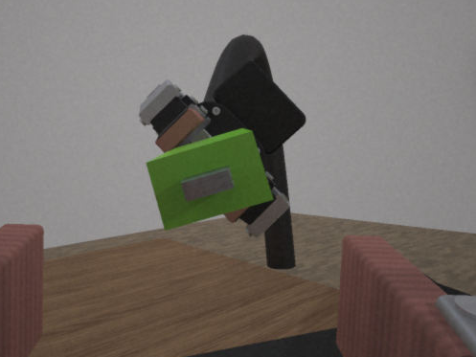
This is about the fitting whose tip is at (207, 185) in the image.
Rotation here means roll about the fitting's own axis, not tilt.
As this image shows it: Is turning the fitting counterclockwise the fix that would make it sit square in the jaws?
yes

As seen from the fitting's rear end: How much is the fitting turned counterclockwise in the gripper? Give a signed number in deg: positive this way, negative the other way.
28

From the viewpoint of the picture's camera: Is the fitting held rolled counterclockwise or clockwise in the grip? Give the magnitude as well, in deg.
28° clockwise
